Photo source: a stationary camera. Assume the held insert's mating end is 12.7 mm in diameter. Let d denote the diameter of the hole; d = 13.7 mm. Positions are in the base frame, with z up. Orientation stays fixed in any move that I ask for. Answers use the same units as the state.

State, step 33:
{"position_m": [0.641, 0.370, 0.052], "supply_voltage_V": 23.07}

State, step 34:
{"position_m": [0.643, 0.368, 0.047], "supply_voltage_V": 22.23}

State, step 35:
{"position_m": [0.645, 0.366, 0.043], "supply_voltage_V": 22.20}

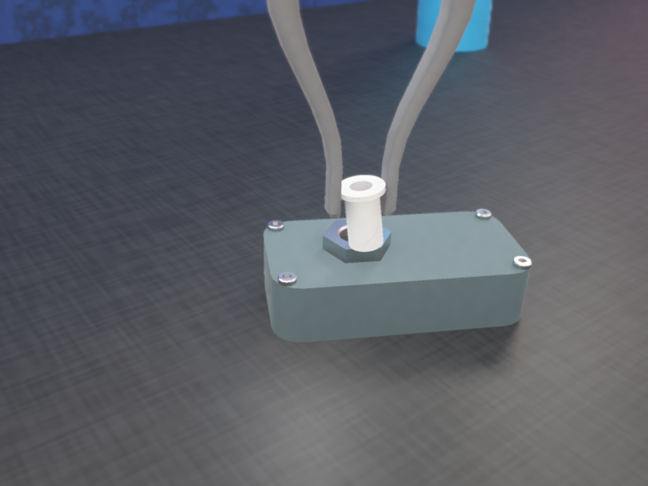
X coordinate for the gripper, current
0.645
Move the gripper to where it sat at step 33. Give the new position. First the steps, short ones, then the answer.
Now at [0.645, 0.366, 0.043]
Move by [-0.004, 0.004, 0.009]
x: 0.645 - 0.004 = 0.641
y: 0.366 + 0.004 = 0.370
z: 0.043 + 0.009 = 0.052
Final answer: [0.641, 0.370, 0.052]
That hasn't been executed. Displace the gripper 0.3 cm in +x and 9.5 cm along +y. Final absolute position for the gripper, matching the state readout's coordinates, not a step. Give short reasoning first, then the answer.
Now at [0.645, 0.366, 0.043]
Move by [0.003, 0.095, 0.000]
x: 0.645 + 0.003 = 0.648
y: 0.366 + 0.095 = 0.461
z: 0.043 + 0.000 = 0.043
Final answer: [0.648, 0.461, 0.043]
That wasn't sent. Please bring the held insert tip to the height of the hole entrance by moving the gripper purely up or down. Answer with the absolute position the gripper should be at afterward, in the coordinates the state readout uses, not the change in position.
[0.645, 0.366, 0.042]
